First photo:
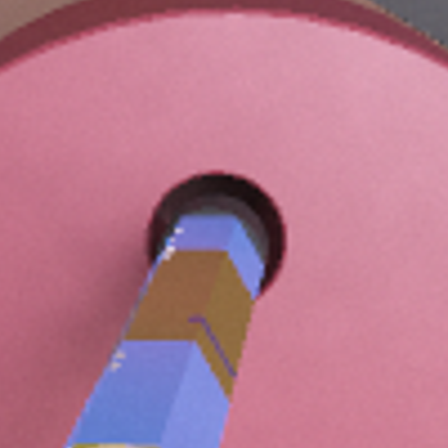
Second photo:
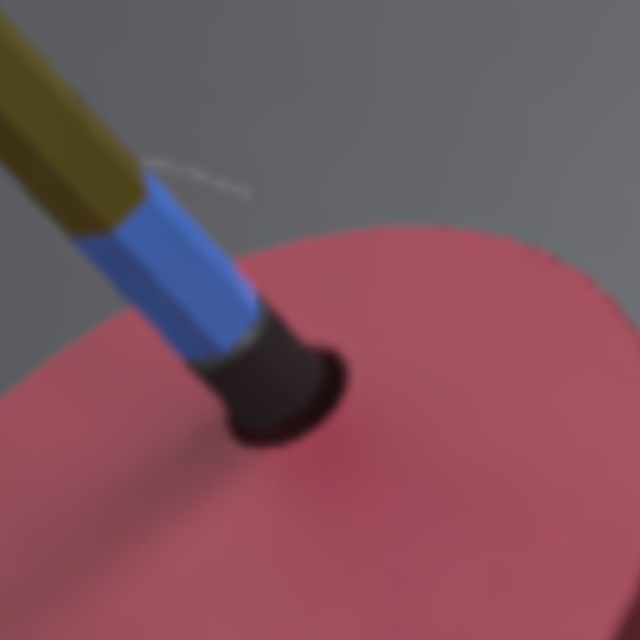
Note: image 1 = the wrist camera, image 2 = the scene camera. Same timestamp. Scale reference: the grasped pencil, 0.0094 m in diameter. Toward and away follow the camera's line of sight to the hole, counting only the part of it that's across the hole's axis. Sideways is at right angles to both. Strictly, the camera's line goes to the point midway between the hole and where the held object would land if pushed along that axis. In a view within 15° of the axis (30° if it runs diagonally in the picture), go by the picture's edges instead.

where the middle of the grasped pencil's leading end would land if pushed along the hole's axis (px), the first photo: x=216, y=244
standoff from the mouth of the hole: 0.5 mm
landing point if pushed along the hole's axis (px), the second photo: x=286, y=398
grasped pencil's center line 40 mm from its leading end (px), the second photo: x=33, y=122
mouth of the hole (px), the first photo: x=216, y=242

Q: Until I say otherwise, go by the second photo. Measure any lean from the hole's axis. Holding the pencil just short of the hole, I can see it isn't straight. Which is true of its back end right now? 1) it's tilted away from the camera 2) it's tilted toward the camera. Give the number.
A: 1
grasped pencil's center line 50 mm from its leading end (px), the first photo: x=177, y=350
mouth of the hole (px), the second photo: x=287, y=396
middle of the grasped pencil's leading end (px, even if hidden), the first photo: x=216, y=245
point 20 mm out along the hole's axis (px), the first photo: x=223, y=279
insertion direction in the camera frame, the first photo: [-0.05, -0.29, 0.96]
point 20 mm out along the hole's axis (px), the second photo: x=181, y=262
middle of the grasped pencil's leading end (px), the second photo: x=283, y=395
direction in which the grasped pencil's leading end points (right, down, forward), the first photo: [0.04, -0.28, 0.96]

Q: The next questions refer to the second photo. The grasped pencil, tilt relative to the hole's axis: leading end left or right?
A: right
